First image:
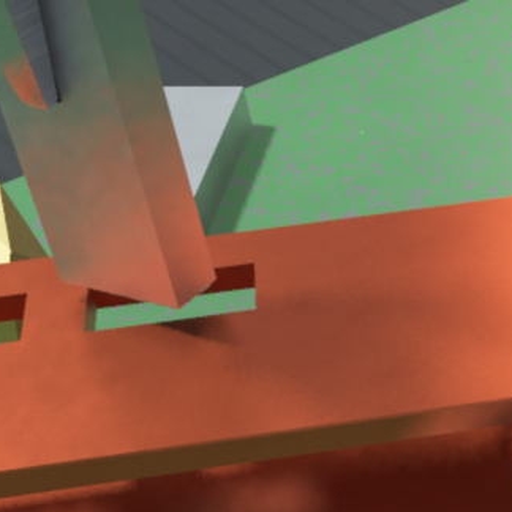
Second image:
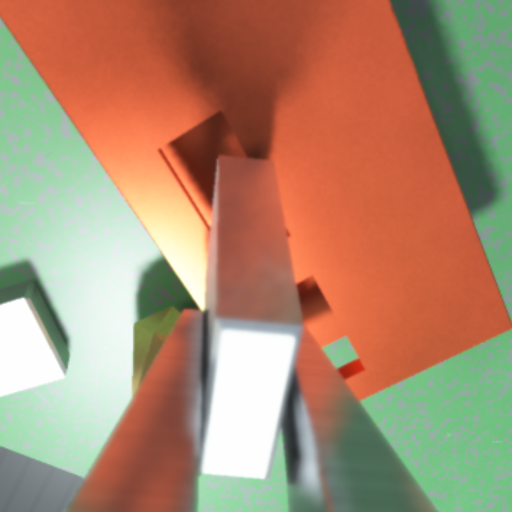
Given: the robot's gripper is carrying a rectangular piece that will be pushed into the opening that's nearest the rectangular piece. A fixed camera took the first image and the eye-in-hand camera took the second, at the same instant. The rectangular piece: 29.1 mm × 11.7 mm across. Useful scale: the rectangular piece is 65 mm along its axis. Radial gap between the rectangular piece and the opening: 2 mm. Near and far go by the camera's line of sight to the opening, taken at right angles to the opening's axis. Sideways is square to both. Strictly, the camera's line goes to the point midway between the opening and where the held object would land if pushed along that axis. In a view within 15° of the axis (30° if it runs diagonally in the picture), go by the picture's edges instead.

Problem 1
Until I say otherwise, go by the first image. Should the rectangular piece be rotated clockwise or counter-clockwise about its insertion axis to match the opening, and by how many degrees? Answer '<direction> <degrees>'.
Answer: counter-clockwise 36
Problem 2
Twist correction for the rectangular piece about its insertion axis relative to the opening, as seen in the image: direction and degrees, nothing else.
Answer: counterclockwise 36°
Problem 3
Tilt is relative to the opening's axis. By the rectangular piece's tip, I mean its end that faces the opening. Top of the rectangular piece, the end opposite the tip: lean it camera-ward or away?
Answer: Camera-ward
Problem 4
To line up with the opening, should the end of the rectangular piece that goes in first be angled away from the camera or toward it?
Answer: away
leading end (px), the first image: (140, 285)
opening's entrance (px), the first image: (170, 296)
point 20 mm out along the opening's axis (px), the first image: (143, 210)
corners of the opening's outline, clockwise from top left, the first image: (88, 284), (254, 262), (255, 308), (83, 332)
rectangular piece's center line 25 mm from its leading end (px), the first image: (103, 168)
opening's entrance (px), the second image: (226, 194)
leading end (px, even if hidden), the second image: (237, 219)
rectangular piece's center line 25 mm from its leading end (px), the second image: (239, 274)
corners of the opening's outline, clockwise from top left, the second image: (157, 149), (220, 109), (290, 235), (231, 268)
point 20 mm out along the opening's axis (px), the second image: (235, 229)
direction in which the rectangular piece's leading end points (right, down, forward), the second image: [0.03, -0.58, 0.81]
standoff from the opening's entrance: 3.3 mm
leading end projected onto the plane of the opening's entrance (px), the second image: (236, 214)
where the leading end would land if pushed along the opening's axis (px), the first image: (144, 298)
